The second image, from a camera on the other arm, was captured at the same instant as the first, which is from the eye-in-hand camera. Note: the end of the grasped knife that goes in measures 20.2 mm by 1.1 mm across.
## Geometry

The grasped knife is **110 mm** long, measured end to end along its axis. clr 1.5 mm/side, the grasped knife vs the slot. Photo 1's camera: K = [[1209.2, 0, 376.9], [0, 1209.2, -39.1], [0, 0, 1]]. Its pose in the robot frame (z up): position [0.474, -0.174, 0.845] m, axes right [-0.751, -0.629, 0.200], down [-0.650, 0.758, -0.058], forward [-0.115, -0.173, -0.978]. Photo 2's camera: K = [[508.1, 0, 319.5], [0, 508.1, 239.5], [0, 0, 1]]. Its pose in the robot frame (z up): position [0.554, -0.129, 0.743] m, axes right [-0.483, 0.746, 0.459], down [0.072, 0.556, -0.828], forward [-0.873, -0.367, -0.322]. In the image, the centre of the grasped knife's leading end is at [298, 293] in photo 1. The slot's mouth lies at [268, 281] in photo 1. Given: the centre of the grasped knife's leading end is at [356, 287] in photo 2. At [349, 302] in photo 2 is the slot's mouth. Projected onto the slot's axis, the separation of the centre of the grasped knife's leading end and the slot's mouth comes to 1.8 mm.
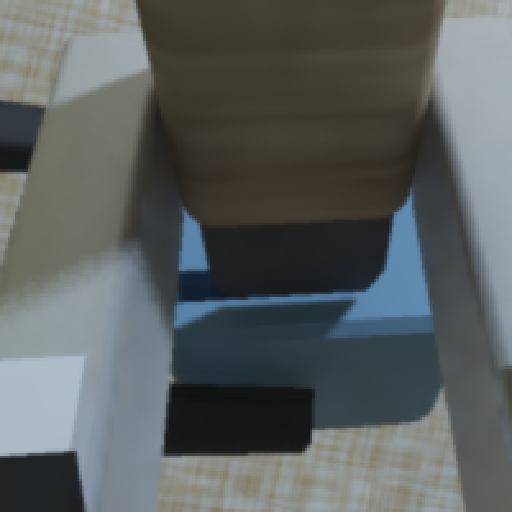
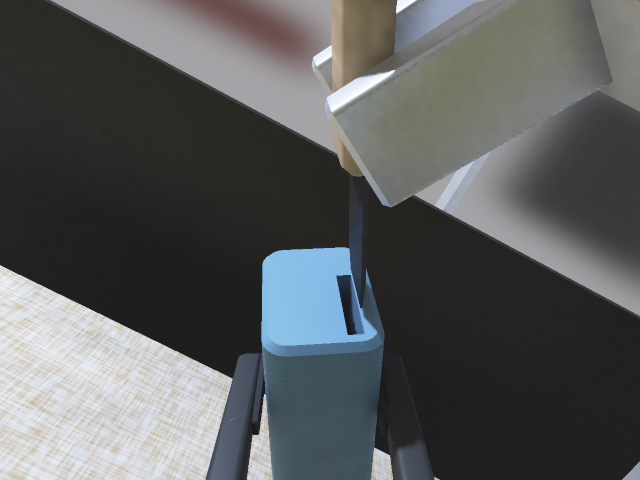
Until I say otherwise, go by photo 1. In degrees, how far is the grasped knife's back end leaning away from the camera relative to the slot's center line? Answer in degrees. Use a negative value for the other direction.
1
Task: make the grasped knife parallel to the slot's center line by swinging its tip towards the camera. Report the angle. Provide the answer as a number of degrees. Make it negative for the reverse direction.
-1
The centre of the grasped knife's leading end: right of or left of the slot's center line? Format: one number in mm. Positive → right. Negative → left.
4
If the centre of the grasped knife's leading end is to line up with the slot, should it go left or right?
left
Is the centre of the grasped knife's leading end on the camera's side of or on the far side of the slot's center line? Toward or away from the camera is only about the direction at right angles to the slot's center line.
camera's side
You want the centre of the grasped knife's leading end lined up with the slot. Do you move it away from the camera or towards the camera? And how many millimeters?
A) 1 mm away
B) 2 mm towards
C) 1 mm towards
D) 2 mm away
D
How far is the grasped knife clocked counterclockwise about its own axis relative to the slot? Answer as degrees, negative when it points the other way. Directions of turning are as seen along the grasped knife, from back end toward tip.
0
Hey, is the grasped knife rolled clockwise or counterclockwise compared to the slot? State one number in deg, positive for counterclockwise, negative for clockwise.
0
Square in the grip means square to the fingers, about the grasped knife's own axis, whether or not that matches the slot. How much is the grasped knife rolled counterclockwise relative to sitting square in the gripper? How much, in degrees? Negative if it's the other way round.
0
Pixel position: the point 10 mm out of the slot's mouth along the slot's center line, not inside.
[265, 256]
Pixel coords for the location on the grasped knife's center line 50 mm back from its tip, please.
[295, 116]
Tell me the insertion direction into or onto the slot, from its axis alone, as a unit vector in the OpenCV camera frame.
[-0.04, 0.52, 0.85]
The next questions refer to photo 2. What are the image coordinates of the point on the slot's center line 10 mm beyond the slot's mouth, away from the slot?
[350, 269]
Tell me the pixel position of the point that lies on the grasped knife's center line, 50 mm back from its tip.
[359, 88]
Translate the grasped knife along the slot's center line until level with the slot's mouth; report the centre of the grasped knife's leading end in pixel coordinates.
[355, 292]
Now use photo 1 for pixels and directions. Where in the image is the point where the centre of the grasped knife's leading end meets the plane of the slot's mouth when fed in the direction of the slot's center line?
[298, 297]
